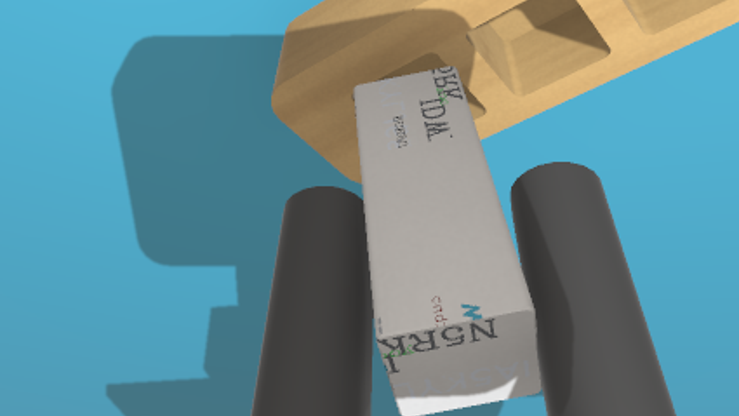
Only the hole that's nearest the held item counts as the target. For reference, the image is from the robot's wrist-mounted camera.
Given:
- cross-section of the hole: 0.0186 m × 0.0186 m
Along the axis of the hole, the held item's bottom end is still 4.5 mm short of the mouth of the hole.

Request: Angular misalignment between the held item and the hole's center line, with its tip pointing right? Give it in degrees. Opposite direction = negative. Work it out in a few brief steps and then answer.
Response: Tip at [412, 114]
30 mm back along its center line: [442, 260]
If it were straight, that would be at [418, 273]
The difference has a component of 24.6 px right
At about 7.33 px/mm, that's 24.6 / 7.33 = 3.4 mm
Its rear end leans asin(3.4 / 30) = 7° that way, so its tip points left
Answer: -7

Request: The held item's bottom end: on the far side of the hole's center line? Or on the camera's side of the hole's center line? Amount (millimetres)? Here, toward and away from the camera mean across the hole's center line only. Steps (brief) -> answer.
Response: Tip at [412, 114], hole at [419, 104]
Gap along the axis ≈ 4.5 mm
Pushed straight in, it lands at [411, 96]
Its miss has a component of 8.2 px towards the camera
Scale that way ≈ 3.97 px/mm
Offset = 8.2 / 3.97 = 2.1 mm
Answer: Camera's side, 2.1 mm

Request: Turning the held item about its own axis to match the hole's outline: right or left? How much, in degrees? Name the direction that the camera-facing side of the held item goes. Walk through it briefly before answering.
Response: Across its tip, its midline runs from [362, 124] to [462, 104]
Matched to the hole, that would run from [371, 139] to [454, 87]
So it's rolled about 26° right
Answer: Left, 26°

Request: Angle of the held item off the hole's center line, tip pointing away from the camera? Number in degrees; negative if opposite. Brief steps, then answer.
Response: If it were straight, the held item would be seen about 46° from end-on
It's seen about 42° from end-on
Its rear end leans 46 - 42 = 4° towards the camera, so its tip points away from the camera
Answer: 4
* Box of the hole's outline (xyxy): [347, 49, 489, 152]
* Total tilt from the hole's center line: 8°
